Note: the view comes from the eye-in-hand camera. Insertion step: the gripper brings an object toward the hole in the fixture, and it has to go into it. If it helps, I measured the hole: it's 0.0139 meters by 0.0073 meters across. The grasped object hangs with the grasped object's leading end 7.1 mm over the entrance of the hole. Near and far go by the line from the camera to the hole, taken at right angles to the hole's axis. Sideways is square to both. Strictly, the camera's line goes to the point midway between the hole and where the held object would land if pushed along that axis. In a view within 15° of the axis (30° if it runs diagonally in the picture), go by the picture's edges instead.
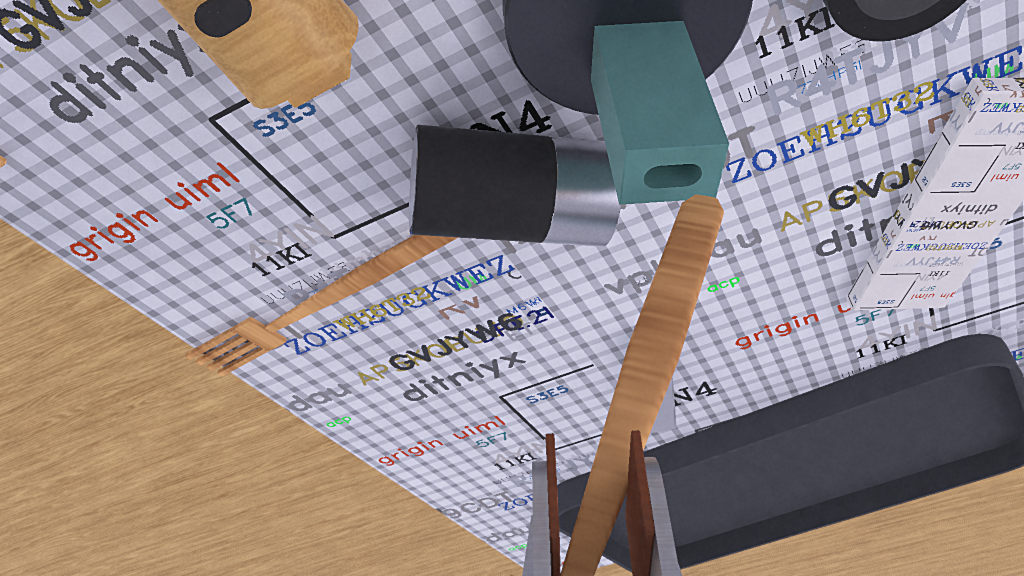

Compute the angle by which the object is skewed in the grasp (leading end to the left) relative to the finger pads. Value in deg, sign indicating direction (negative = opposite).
-21
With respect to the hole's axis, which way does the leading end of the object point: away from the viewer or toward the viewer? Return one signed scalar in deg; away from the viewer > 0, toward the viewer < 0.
16
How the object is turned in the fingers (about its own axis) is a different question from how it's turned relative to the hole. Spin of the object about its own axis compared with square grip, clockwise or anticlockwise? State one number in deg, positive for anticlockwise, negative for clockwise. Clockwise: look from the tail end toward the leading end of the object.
-1
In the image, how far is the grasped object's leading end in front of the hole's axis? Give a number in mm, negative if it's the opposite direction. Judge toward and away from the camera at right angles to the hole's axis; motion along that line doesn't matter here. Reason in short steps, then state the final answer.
Leading end at [705, 199], hole at [672, 176]
Gap along the axis ≈ 7.1 mm
Pushed straight in, it lands at [698, 178]
Its miss has a component of 10.3 px away from the viewer
Scale that way ≈ 2.96 px/mm
Offset = 10.3 / 2.96 = 3.5 mm
=> -3.5
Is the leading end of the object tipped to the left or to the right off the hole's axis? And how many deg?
right, 21 degrees
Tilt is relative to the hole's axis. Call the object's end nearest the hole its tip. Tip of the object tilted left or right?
Right
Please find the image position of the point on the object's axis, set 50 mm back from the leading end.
[654, 349]
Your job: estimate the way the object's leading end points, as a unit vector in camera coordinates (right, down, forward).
[0.36, -0.65, 0.67]
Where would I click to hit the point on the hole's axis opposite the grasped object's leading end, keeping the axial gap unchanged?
[679, 197]
